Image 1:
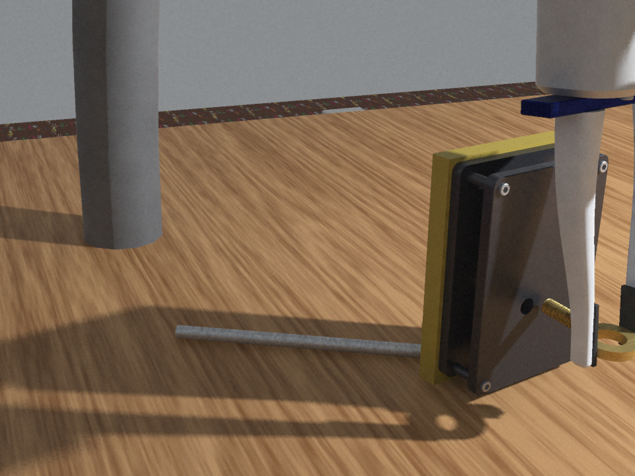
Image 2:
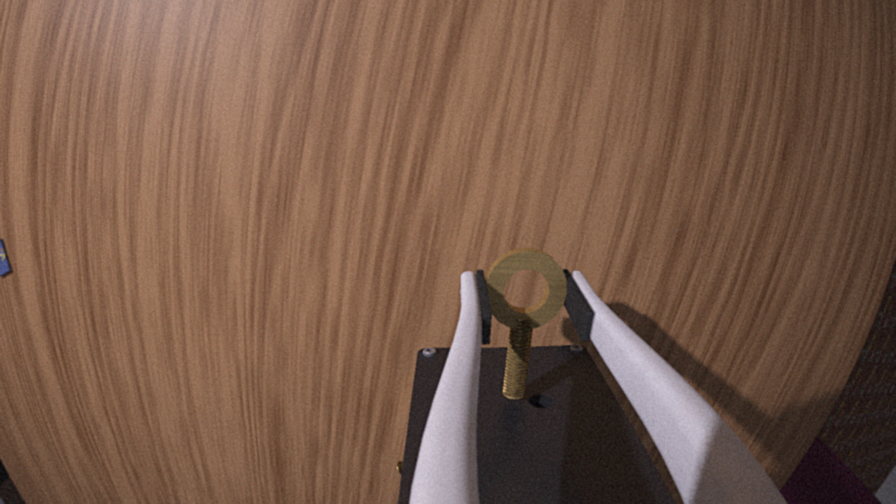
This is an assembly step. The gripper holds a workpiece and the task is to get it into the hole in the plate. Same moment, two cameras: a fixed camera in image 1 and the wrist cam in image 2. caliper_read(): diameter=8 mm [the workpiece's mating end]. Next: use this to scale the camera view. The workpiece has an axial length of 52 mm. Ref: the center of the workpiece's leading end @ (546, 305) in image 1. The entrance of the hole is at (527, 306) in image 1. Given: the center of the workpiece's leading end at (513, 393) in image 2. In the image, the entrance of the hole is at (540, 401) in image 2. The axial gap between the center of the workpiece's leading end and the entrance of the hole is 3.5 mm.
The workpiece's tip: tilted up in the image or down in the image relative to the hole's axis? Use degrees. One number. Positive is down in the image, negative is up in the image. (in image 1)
-3.2
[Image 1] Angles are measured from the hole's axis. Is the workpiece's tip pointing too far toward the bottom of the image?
No
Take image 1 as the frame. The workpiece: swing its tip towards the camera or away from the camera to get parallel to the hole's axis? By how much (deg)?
towards, 0.5°
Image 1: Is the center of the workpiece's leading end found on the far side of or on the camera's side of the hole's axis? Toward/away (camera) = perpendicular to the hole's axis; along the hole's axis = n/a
far side
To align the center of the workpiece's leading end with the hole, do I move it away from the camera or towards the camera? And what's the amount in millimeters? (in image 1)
towards, 8.8 mm
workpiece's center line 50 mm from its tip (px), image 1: (628, 353)
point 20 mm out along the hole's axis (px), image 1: (558, 322)
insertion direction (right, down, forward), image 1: [-0.55, -0.31, 0.77]
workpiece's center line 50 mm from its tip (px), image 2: (528, 256)
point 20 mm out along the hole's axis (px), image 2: (546, 353)
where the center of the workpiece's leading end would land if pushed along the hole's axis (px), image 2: (512, 401)
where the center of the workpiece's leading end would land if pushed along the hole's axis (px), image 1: (541, 302)
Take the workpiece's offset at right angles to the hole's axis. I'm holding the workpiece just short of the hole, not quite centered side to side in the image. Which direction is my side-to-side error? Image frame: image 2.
Leftward.
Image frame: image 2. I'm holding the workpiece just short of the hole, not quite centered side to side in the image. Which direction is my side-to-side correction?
Rightward.
